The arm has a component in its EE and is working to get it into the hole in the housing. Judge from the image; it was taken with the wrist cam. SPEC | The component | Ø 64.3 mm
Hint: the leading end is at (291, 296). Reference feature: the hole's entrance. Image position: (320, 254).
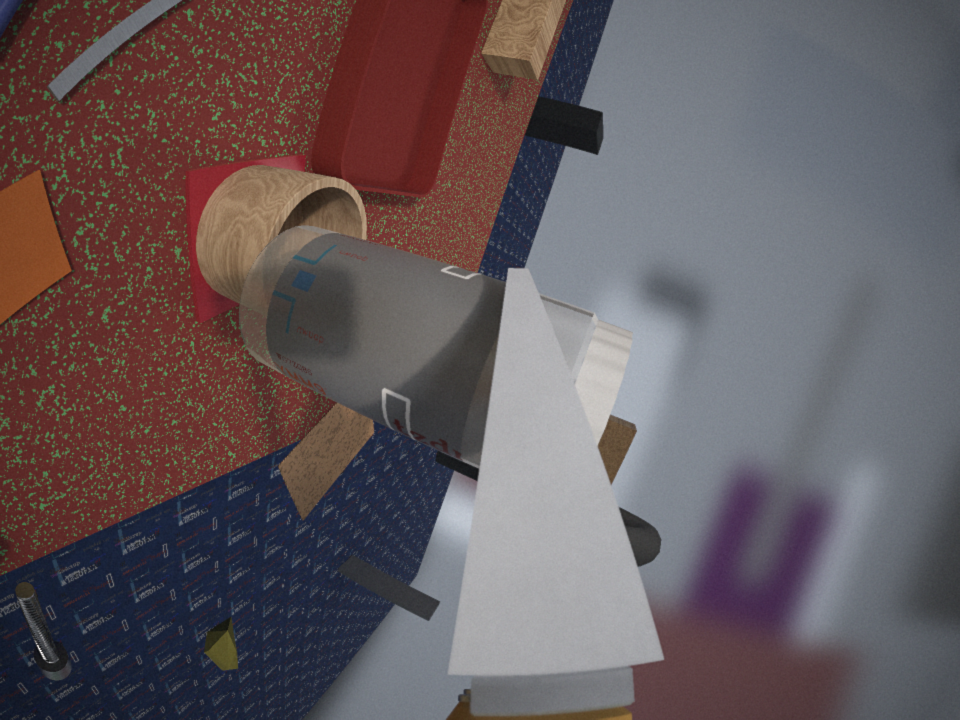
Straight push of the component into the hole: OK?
No. Move the component 22.3 mm toward the top of the picture and 13.2 mm away from the viewer. Then slide it straight in.
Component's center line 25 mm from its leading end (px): (333, 312)
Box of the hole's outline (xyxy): [270, 187, 362, 320]
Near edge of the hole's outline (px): (277, 235)
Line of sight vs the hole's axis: 52°
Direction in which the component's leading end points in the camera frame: [-0.91, -0.35, 0.24]
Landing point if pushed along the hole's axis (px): (287, 294)
